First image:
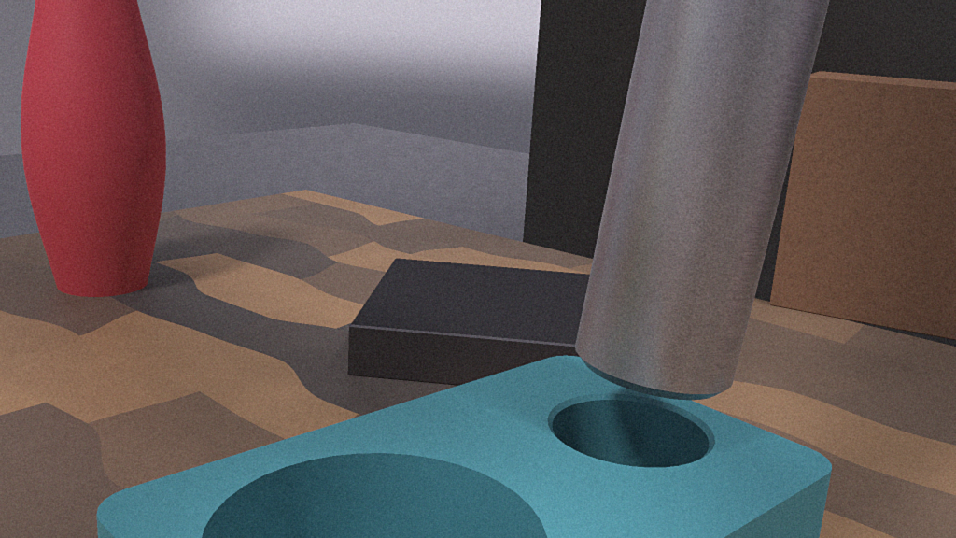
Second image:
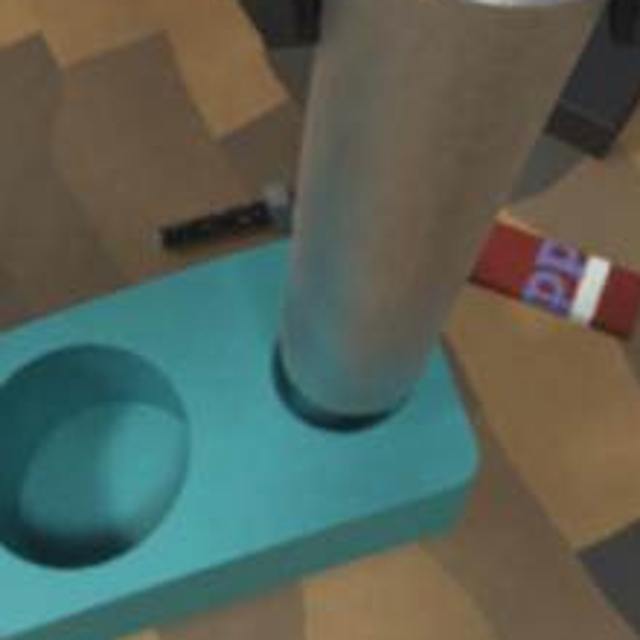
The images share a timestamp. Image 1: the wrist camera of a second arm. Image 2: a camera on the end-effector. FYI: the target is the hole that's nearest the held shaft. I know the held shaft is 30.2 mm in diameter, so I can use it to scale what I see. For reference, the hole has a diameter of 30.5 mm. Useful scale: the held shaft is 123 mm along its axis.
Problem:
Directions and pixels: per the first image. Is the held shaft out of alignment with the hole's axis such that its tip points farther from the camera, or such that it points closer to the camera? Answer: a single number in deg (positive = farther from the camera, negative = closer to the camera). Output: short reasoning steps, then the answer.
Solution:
If it were straight, the held shaft would be seen about 69° from end-on
It's seen about 72° from end-on
Its top leans 72 - 69 = 3° farther from the camera, so its tip points closer to the camera
=> -3
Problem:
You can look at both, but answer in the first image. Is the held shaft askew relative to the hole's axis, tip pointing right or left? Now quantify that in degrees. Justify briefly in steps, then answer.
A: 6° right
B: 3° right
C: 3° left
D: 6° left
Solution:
Tip at (650, 372)
50 mm back along its center line: (710, 111)
If it were straight, that would be at (682, 108)
The difference has a component of 28.9 px right
At about 5.76 px/mm, that's 28.9 / 5.76 = 5.0 mm
Its top leans asin(5.0 / 50) = 6° that way, so its tip points left
=> D
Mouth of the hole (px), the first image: (630, 427)
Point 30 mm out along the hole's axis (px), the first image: (647, 280)
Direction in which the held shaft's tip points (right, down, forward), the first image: [-0.17, 0.96, 0.24]
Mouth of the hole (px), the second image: (344, 364)
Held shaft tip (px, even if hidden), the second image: (353, 349)
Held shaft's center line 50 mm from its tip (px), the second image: (387, 230)
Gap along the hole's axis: 12.0 mm
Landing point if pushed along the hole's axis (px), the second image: (353, 371)
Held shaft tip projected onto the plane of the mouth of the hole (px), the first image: (643, 429)
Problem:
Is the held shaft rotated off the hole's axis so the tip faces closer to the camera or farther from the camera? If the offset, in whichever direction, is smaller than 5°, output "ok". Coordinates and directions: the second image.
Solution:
ok
